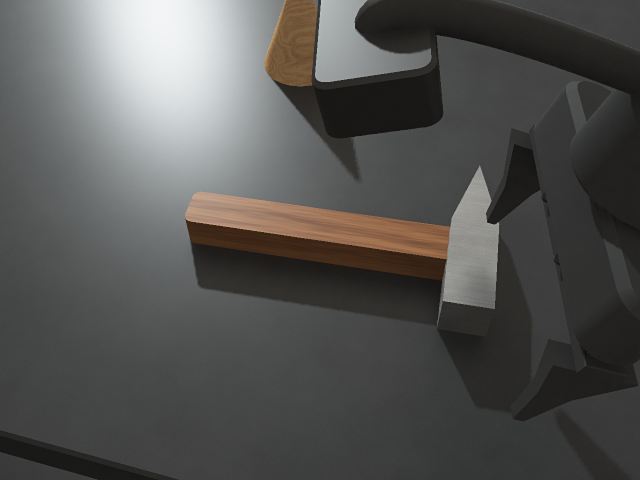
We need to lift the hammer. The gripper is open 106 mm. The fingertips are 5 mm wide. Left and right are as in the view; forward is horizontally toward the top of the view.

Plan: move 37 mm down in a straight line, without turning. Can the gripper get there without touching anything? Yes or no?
No
